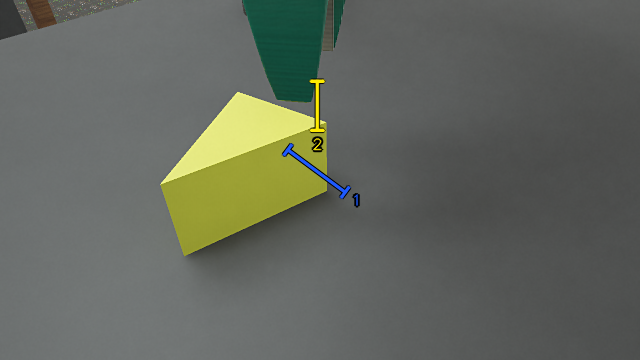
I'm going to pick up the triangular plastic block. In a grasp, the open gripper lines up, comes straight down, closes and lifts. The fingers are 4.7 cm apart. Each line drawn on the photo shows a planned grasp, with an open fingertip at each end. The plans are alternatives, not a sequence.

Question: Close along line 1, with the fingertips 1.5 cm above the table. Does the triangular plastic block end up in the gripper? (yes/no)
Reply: no

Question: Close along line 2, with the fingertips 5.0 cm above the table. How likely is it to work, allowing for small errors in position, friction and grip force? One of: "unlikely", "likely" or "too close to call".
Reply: unlikely
